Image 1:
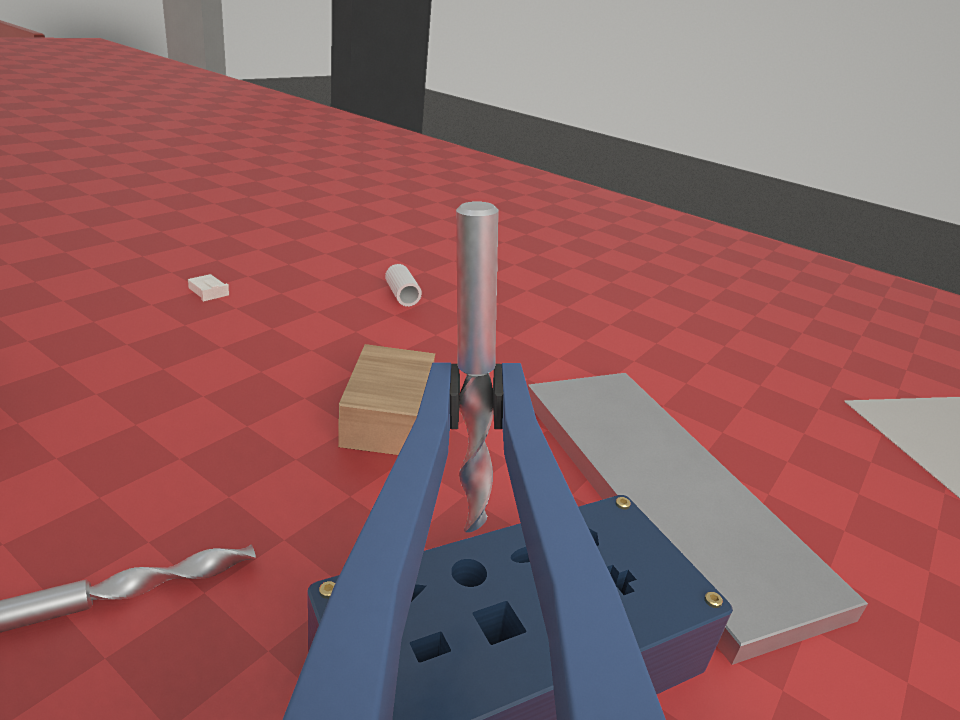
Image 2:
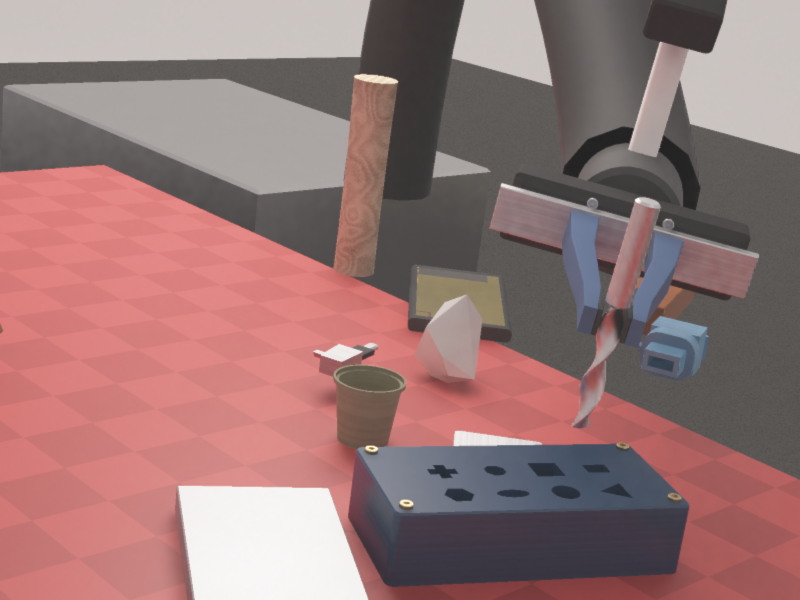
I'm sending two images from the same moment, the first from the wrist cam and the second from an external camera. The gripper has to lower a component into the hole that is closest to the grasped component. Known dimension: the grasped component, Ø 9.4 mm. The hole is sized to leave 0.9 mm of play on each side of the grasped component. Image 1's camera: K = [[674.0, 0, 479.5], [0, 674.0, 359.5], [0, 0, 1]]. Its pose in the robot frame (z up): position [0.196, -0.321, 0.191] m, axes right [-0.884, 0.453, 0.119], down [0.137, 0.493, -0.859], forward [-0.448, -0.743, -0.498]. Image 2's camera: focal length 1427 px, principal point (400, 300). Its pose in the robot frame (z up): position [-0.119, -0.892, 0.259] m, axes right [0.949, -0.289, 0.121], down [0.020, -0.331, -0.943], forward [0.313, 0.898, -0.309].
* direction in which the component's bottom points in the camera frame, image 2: [-0.22, 0.91, 0.35]
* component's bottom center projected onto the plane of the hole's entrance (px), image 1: (465, 586)
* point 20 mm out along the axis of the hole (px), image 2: (574, 444)
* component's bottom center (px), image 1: (475, 523)
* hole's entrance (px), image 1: (469, 572)
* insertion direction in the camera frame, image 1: [-0.12, 0.86, 0.50]
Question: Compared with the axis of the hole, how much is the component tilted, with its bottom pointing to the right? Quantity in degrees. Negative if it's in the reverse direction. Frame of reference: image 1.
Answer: +6.6
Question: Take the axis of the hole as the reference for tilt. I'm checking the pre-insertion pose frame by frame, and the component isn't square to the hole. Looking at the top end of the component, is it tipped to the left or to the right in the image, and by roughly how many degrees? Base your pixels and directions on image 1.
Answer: To the left, about 6.6°
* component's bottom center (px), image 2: (580, 425)
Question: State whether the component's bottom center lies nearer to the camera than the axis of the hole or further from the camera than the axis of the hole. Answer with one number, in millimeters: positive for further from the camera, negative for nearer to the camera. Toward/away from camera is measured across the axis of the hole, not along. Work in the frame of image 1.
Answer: -5.5
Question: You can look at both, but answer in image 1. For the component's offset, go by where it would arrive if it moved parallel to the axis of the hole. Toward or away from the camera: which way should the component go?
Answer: Away from the camera
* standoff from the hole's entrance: 25.9 mm
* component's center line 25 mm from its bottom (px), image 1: (476, 451)
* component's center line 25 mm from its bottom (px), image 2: (598, 366)
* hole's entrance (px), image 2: (566, 492)
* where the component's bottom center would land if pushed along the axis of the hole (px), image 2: (569, 486)
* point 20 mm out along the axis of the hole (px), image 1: (476, 525)
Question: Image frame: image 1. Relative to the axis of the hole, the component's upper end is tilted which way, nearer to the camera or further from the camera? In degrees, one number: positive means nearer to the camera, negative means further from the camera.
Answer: -1.3
